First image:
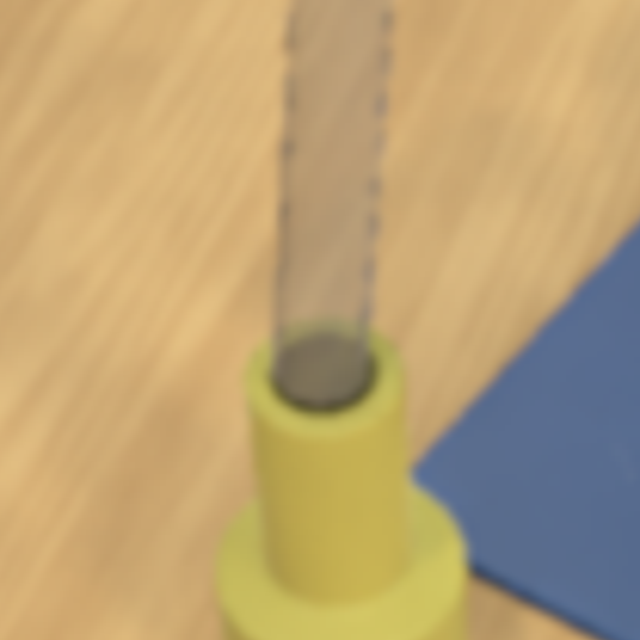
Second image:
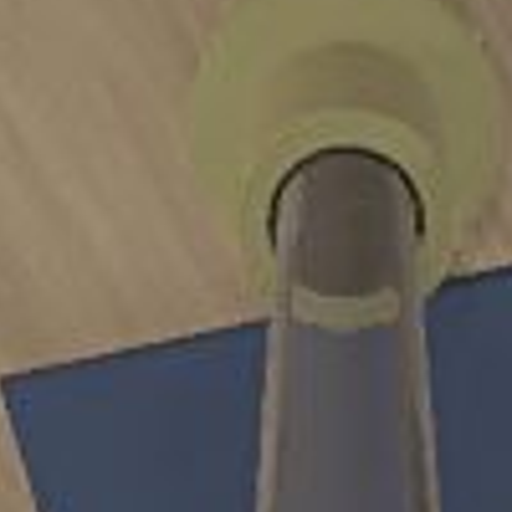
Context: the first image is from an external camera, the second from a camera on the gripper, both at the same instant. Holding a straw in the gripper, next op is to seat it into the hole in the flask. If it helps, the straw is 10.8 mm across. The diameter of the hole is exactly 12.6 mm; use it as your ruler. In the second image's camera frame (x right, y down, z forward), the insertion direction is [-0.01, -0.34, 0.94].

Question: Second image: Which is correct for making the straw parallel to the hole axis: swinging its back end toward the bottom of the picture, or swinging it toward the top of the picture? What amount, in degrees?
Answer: 8° up
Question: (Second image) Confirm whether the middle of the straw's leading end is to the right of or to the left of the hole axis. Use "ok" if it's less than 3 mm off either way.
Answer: ok
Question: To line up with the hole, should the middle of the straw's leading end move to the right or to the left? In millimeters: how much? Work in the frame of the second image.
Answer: 0 mm
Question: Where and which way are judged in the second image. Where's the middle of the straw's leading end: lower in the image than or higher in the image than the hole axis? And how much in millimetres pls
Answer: 1 mm higher
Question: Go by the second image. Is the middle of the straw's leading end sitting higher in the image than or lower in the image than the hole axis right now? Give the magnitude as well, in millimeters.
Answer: 1 mm higher
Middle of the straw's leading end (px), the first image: (318, 372)
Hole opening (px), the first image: (323, 373)
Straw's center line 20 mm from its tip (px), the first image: (327, 236)
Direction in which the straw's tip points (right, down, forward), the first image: [-0.10, 0.70, 0.71]
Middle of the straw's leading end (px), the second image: (346, 216)
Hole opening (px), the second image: (346, 222)
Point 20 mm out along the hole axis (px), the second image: (346, 295)
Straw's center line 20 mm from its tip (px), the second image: (346, 325)
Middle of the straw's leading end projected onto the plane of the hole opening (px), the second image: (346, 214)
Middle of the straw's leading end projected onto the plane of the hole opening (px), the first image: (319, 377)
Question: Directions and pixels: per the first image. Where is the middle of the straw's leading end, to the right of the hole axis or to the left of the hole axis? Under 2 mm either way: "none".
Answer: none
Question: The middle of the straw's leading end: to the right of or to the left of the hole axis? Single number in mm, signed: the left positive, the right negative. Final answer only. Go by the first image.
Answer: +1
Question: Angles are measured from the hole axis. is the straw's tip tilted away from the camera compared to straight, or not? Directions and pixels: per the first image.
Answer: no
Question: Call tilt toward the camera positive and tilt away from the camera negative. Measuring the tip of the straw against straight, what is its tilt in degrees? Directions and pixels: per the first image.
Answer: +5°
